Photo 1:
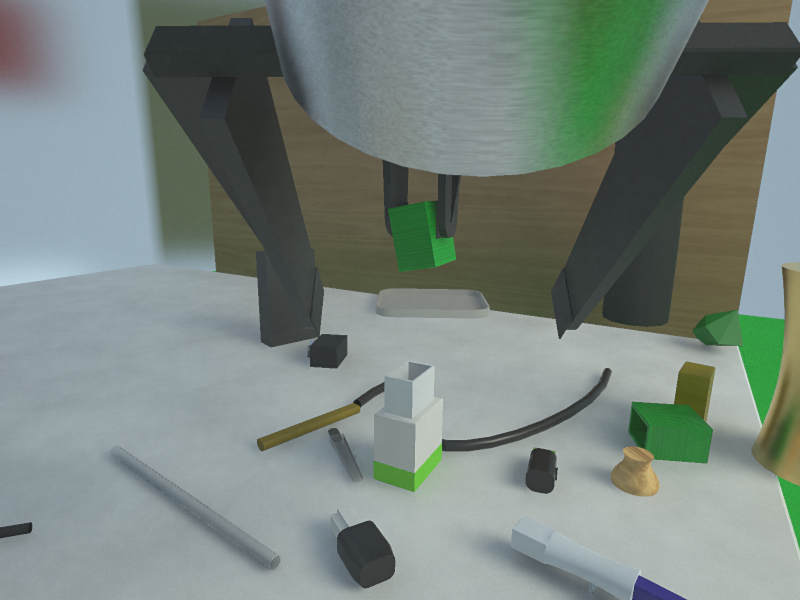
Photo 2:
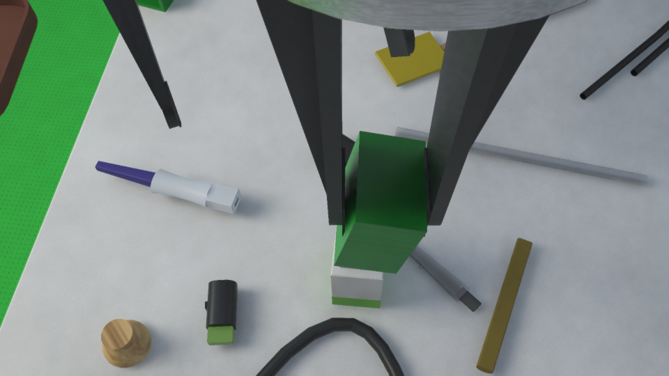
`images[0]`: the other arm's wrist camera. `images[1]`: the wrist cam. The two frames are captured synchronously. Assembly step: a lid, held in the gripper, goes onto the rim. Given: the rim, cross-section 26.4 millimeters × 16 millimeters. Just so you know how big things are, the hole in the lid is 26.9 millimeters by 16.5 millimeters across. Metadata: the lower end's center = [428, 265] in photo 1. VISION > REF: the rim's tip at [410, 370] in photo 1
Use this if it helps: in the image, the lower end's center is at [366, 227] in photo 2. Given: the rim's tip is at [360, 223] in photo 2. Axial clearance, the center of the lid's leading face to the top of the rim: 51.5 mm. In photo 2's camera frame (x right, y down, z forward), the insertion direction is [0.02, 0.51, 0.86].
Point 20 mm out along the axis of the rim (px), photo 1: [410, 334]
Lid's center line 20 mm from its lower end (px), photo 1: [422, 229]
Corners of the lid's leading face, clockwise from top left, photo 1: [399, 272], [422, 264], [456, 259], [435, 267]
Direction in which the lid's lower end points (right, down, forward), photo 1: [0.17, 0.98, 0.13]
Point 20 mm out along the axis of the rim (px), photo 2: [361, 201]
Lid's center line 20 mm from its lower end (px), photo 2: [380, 200]
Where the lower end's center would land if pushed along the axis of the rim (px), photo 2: [363, 283]
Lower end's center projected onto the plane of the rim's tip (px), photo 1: [426, 354]

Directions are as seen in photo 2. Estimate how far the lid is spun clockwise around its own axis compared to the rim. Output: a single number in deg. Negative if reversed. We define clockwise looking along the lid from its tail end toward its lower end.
-2.3

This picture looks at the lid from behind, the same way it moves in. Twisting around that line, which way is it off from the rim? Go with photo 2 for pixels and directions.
Counterclockwise.

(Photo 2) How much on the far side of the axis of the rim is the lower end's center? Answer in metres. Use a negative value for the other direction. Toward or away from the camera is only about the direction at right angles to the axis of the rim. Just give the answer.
-0.0278

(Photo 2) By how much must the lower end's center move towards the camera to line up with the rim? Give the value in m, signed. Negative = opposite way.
-0.0278

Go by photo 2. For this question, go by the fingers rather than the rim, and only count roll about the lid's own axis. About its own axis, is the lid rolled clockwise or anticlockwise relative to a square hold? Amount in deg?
2.9° clockwise

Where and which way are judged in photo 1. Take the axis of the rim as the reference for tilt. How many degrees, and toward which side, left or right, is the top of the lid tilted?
10.8 degrees, left

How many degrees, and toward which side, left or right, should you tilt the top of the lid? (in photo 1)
10.8 degrees, right
